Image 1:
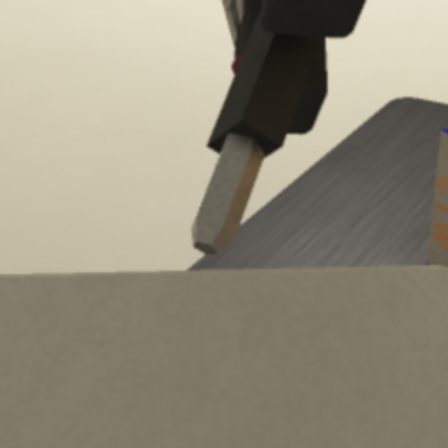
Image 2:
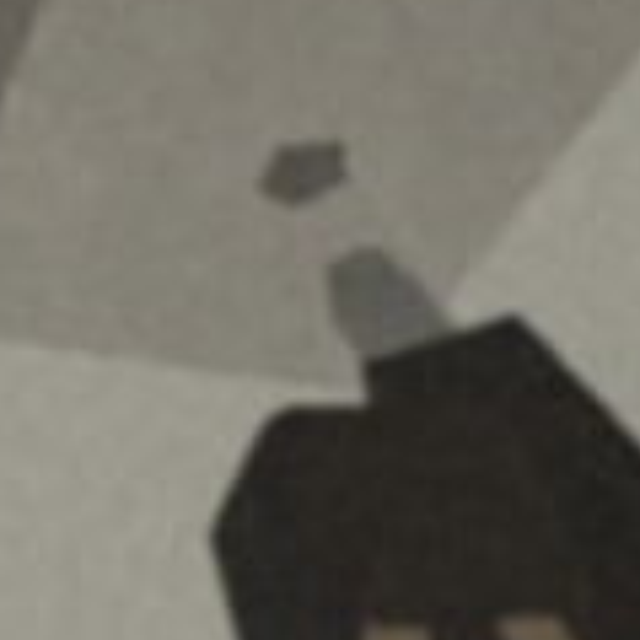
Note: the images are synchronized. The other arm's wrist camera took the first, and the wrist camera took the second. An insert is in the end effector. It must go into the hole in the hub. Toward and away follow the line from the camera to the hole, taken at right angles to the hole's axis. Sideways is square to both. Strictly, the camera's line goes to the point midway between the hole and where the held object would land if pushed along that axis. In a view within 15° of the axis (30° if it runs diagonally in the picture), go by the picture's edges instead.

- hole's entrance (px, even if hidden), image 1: [193, 335]
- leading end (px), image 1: [205, 248]
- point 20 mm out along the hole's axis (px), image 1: [191, 161]
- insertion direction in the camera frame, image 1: [0.01, 0.87, -0.49]
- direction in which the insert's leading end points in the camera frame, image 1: [-0.32, 0.84, -0.43]
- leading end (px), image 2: [350, 270]
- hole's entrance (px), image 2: [303, 173]
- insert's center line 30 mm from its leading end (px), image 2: [604, 575]
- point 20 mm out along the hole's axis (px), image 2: [364, 430]
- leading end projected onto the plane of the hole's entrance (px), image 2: [323, 158]
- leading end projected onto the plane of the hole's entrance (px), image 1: [206, 333]
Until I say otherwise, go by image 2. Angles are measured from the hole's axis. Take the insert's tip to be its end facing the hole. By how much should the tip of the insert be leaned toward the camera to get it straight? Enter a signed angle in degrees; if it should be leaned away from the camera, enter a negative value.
15°
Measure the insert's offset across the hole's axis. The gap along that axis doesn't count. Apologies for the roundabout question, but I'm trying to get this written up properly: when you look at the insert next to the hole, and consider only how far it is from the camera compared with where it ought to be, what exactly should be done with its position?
Move it farther from the camera
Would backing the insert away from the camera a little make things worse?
No
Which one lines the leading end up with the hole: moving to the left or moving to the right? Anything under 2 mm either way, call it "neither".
neither
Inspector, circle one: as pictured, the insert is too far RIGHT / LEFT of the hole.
Right
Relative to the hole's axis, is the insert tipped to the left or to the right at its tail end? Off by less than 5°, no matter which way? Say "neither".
right
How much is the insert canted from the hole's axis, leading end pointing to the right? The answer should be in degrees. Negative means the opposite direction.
-13
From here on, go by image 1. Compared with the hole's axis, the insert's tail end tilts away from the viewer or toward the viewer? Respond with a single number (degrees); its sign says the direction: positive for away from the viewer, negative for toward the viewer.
-2
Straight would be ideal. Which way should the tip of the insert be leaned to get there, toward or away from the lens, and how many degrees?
Toward the lens, 2°
